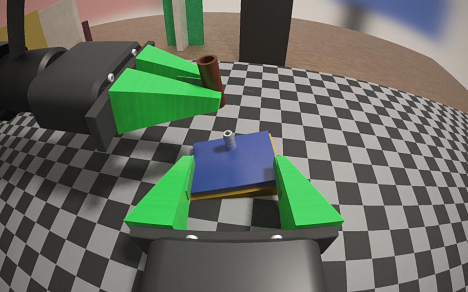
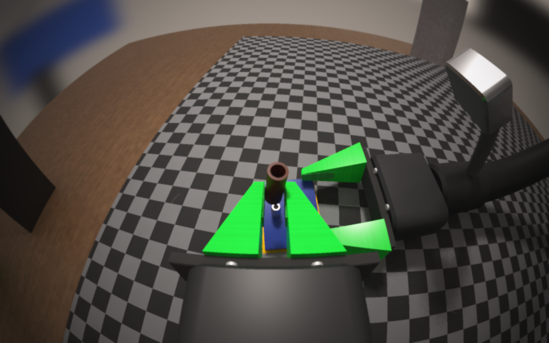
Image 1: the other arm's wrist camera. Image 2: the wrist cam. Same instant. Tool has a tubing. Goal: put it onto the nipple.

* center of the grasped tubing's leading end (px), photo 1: [217, 104]
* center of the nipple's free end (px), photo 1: [227, 133]
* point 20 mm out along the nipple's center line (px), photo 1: [222, 110]
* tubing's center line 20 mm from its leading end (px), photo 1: [210, 77]
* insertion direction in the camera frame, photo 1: [0.16, 0.68, 0.72]
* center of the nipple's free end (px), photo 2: [276, 206]
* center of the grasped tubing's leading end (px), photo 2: [273, 197]
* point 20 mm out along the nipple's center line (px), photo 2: [276, 196]
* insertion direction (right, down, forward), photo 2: [0.00, 0.50, 0.86]
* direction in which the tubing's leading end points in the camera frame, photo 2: [-0.08, 0.53, 0.84]
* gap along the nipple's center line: 24.0 mm
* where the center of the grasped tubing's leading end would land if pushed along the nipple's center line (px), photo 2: [273, 209]
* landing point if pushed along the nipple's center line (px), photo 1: [224, 131]

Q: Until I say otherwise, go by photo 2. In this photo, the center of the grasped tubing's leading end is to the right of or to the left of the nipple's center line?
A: left

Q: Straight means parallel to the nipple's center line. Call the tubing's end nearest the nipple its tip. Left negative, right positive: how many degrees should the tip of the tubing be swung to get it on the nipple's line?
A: 5°

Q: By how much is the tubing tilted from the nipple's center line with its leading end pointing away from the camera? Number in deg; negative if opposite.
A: -2

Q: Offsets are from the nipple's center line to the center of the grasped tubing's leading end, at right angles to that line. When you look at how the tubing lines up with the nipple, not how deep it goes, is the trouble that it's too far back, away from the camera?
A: No

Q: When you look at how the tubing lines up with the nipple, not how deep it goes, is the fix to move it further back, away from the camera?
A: Yes

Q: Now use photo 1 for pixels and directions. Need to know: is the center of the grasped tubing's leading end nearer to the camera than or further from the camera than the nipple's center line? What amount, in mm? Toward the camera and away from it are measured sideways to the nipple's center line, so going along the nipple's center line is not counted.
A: further, 2.4 mm

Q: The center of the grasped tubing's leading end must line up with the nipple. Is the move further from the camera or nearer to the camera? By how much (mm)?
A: nearer, 2.4 mm

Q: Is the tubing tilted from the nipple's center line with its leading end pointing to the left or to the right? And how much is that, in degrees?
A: left, 1°
